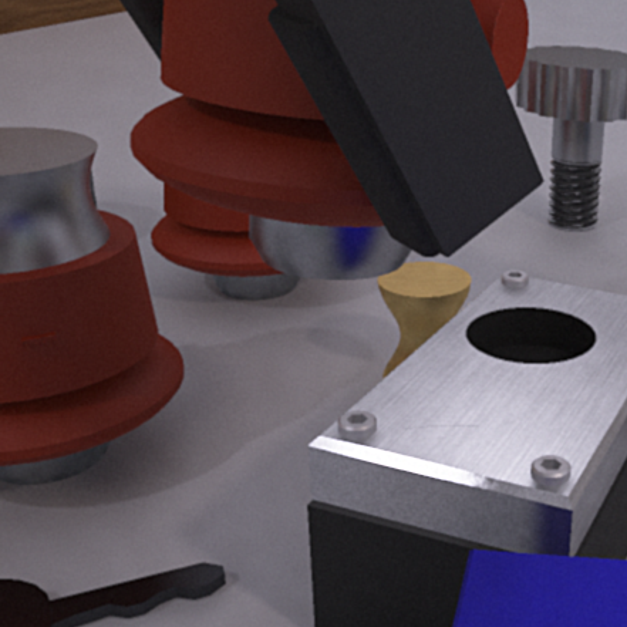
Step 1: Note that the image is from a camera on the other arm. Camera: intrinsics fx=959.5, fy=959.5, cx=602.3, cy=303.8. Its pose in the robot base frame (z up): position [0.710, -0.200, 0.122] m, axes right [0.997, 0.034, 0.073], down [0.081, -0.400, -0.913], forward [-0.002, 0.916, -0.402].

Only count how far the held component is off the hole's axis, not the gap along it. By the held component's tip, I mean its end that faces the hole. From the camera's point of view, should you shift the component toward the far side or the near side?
The far side
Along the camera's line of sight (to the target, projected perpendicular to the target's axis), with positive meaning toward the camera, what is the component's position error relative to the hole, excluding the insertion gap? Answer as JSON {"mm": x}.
{"mm": 21.8}
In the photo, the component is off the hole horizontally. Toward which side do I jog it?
The right side
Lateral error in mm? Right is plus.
-34.5 mm
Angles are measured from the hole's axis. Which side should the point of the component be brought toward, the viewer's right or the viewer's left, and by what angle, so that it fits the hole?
The viewer's right, 3°
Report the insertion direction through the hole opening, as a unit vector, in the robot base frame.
[0.00, 0.00, -1.00]
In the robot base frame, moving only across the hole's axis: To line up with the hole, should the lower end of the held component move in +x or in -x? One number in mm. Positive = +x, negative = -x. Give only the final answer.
30.0
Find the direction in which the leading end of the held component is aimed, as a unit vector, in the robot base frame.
[-0.05, -0.05, -1.00]
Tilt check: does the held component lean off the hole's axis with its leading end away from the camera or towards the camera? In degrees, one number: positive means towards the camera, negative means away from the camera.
2
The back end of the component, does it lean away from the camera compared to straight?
Yes
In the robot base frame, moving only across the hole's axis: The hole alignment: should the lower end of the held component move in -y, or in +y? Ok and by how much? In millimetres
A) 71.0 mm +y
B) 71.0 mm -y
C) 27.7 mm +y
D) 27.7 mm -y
C
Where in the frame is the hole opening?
(531, 333)
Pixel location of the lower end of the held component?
(334, 255)
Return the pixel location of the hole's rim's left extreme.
(465, 333)
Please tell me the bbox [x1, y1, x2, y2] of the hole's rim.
[465, 307, 596, 364]
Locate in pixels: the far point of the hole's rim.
(526, 307)
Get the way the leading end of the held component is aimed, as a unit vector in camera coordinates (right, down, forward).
[-0.12, 0.93, 0.36]
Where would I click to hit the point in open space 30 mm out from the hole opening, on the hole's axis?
(538, 187)
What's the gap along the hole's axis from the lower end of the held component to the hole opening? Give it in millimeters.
24.4 mm
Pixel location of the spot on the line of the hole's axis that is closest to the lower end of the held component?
(537, 216)
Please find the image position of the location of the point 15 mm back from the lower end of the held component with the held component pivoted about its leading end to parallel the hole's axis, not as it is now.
(330, 164)
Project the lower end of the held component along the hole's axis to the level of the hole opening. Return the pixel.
(339, 389)
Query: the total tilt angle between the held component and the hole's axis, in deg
4°
